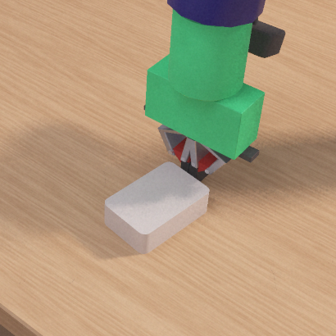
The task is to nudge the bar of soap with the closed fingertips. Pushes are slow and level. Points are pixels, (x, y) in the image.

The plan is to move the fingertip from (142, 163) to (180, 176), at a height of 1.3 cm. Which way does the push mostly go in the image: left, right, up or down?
right

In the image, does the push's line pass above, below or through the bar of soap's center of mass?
Above it

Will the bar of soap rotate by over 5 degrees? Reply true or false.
true
